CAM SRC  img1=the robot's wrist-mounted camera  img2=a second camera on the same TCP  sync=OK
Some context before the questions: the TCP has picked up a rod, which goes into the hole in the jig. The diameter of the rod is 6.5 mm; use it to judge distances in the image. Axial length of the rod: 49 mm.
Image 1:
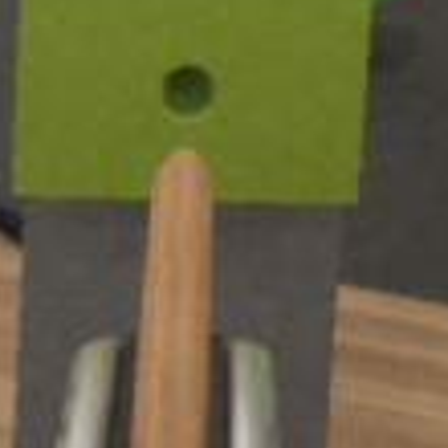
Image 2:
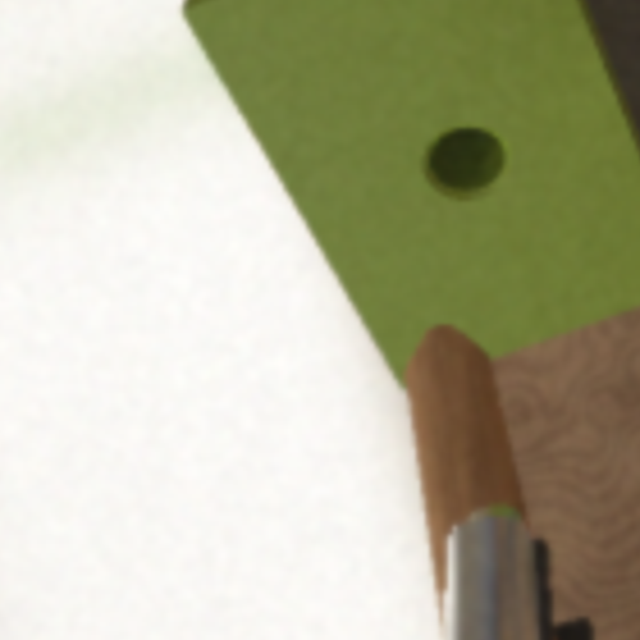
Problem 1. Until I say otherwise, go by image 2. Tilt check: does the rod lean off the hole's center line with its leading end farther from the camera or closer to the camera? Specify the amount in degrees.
Farther, 2 degrees
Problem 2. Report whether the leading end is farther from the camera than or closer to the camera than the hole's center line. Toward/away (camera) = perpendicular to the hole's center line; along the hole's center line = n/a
Farther
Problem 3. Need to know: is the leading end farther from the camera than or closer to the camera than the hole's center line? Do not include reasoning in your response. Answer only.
Farther
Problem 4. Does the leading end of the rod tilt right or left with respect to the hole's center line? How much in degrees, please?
Left, 5 degrees
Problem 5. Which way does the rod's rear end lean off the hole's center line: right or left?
Right
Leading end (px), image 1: (184, 160)
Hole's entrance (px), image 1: (187, 93)
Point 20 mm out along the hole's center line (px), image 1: (182, 173)
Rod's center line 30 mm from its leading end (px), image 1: (173, 367)
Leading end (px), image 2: (442, 340)
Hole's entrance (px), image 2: (468, 163)
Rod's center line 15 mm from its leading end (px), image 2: (469, 480)
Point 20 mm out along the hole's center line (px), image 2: (481, 300)
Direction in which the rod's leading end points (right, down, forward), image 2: [-0.19, -0.45, 0.87]
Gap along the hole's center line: 23.3 mm
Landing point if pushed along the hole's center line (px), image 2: (433, 175)
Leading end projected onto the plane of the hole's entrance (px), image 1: (189, 69)
